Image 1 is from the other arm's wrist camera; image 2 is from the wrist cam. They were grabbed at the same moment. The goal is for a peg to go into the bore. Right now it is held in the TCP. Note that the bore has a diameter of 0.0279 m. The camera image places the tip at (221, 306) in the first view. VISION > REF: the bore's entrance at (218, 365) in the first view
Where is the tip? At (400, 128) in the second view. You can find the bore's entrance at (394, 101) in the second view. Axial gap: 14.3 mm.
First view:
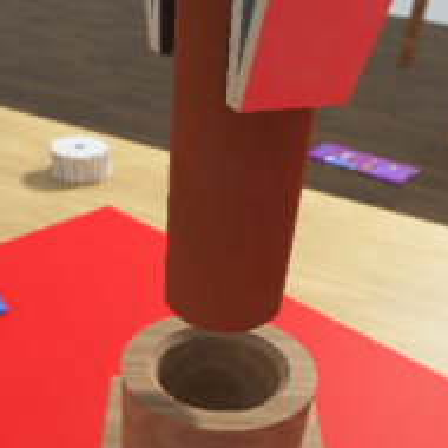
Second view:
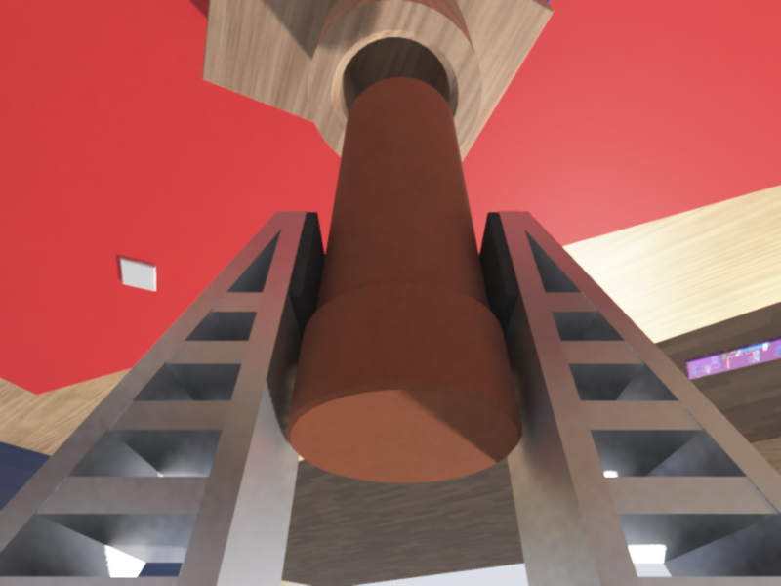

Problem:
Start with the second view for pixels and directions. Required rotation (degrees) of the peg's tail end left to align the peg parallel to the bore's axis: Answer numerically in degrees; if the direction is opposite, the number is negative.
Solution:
0

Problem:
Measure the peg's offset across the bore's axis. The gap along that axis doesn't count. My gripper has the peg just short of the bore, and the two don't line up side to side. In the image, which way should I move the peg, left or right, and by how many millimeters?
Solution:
Left, 1 mm

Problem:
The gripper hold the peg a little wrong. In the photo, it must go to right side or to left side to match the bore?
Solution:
Left side

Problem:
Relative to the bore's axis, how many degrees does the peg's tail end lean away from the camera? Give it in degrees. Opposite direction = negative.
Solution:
0

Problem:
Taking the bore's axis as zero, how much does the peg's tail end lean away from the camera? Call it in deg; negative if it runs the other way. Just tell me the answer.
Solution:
0

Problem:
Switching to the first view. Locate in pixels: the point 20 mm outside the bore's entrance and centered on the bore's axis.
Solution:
(227, 284)

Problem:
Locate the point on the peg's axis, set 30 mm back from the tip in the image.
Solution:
(238, 158)

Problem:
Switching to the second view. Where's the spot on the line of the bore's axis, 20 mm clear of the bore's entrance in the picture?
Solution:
(394, 141)

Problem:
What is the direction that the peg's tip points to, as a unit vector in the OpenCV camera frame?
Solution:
[0.00, -0.74, 0.67]

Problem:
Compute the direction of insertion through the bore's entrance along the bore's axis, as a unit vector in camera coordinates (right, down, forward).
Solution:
[0.00, -0.74, 0.67]

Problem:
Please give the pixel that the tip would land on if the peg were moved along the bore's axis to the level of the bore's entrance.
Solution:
(400, 100)

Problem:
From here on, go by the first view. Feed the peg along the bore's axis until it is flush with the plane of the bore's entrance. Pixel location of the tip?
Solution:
(215, 362)

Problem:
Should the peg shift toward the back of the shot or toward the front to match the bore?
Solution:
Toward the front

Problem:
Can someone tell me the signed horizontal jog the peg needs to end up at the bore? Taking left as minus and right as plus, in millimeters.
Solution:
+1 mm

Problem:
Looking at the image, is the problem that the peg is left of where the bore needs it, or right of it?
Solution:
It's left of it.
